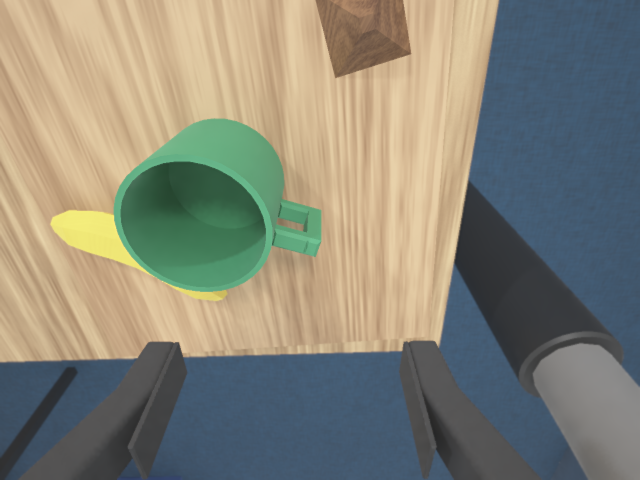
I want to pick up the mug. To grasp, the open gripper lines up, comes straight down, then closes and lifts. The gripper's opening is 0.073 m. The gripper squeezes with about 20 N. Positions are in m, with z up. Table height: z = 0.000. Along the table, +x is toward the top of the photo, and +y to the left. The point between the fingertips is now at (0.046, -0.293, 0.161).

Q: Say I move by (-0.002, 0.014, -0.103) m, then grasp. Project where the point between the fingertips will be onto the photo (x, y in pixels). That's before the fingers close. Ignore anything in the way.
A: (280, 219)

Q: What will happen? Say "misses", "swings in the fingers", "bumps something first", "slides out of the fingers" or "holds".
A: holds

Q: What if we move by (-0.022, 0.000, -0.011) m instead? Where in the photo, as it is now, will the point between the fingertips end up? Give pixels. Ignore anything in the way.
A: (296, 374)

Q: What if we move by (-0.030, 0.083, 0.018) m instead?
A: (44, 460)

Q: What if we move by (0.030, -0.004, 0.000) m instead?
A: (301, 284)

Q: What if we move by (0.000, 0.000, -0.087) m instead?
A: (302, 230)

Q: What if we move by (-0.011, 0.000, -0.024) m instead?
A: (297, 328)

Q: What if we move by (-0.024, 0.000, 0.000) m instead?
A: (294, 403)
